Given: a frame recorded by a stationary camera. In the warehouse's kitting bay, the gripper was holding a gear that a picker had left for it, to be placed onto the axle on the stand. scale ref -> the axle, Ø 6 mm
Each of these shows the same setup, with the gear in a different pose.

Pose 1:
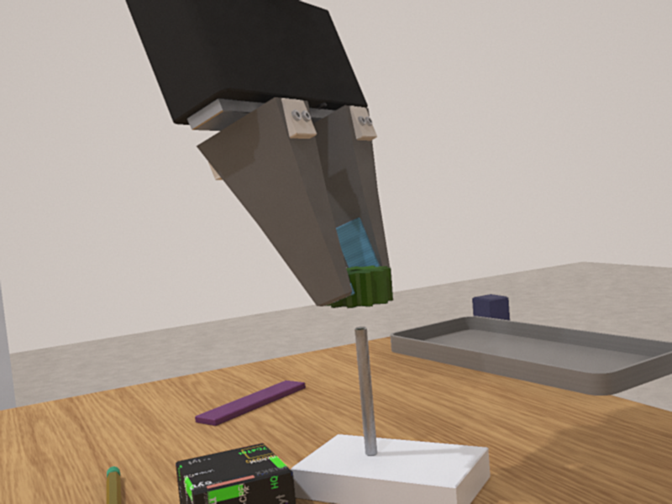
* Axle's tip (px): [360, 327]

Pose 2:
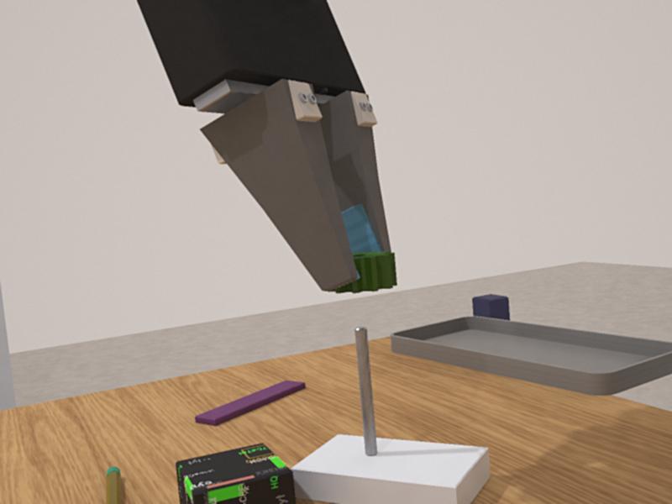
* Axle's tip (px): [360, 327]

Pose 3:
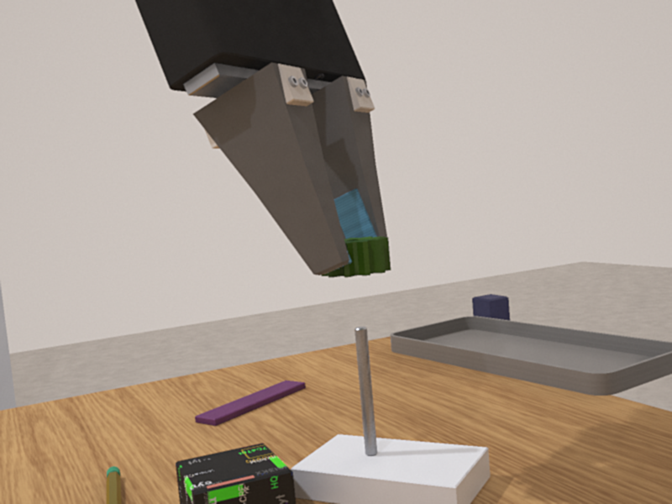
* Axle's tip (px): [360, 327]

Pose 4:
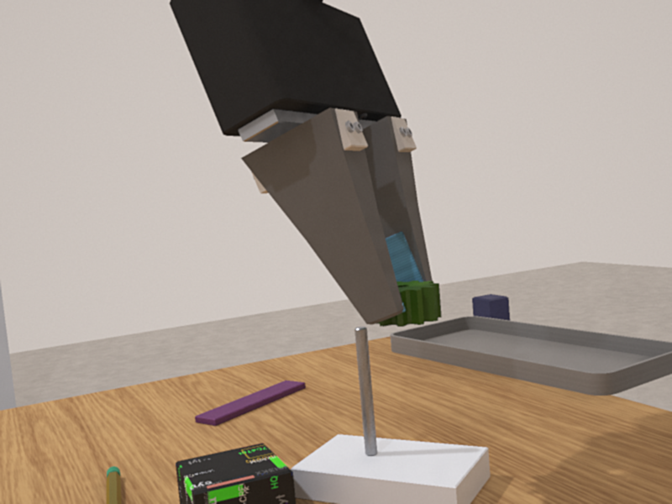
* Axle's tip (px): [360, 327]

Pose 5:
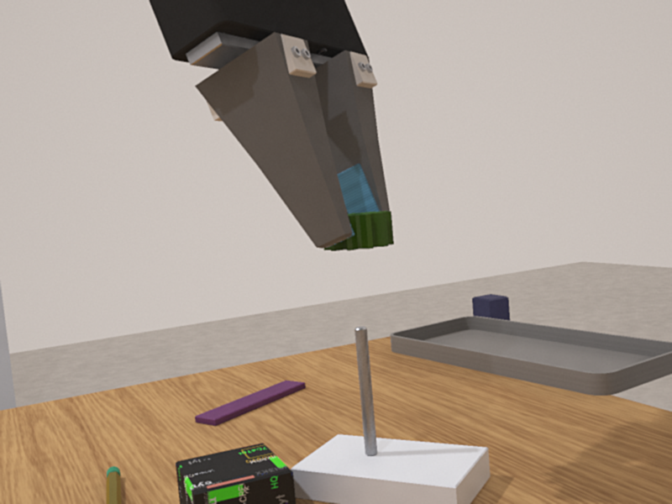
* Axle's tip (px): [360, 327]

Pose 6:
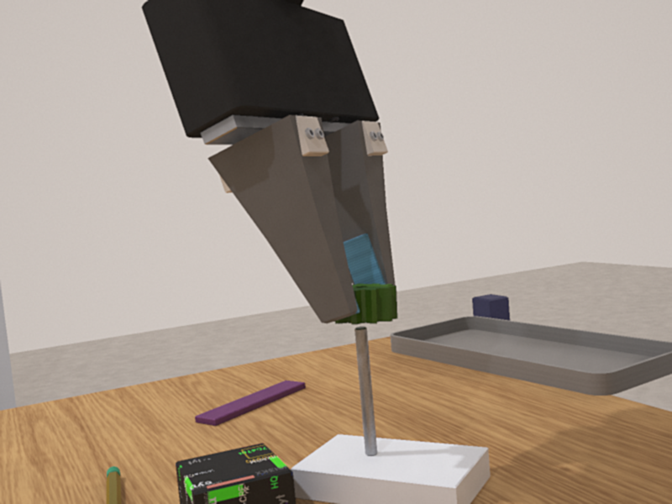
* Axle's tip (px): [360, 327]

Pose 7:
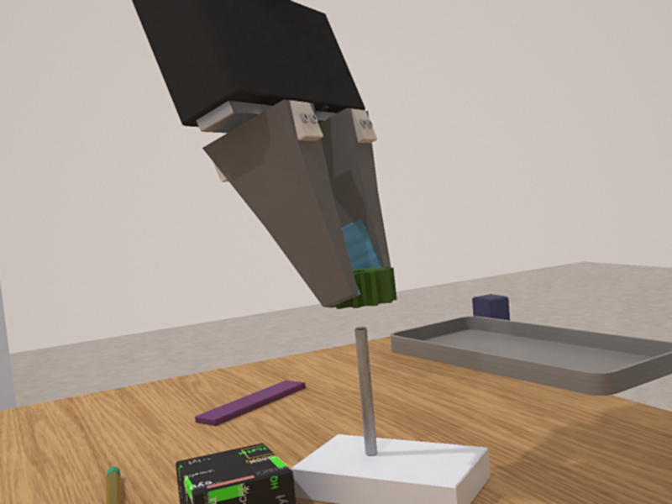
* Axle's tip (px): [360, 327]

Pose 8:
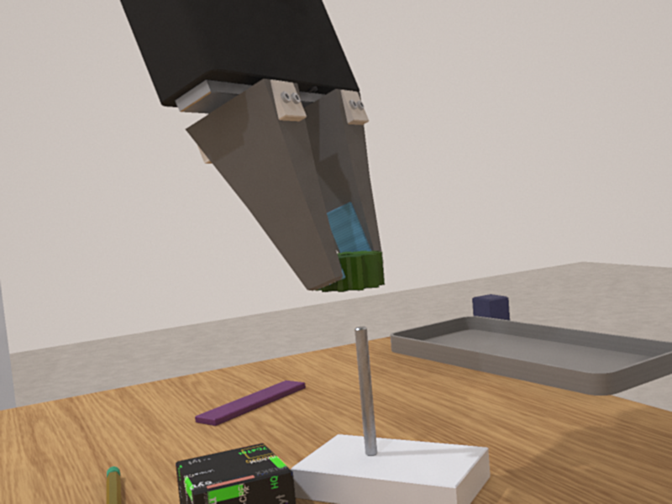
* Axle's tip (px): [360, 327]
